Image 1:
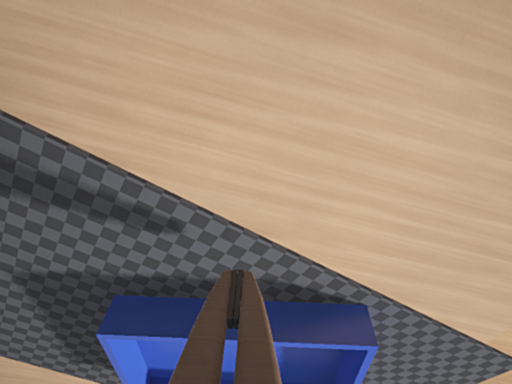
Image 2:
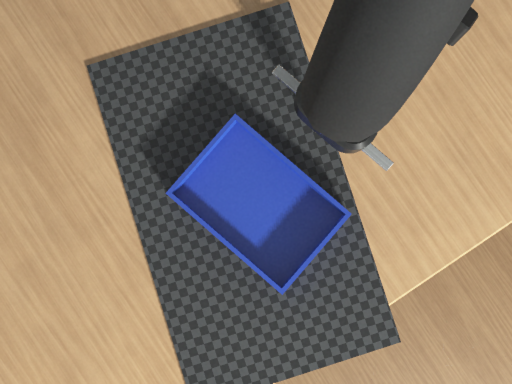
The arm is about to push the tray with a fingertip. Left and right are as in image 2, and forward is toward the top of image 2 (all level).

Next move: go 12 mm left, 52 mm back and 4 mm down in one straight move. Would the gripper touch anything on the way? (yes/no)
yes
